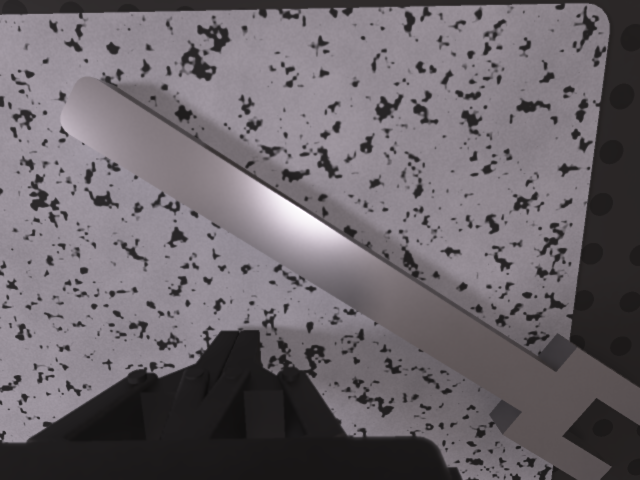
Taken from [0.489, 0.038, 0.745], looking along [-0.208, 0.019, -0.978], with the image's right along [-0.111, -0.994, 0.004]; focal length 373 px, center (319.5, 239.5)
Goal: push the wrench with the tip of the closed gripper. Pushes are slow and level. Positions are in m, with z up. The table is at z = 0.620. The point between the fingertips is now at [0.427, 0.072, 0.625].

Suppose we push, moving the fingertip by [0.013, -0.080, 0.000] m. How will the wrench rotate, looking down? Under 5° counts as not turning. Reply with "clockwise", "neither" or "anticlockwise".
neither

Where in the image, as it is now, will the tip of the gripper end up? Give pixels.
[468, 292]
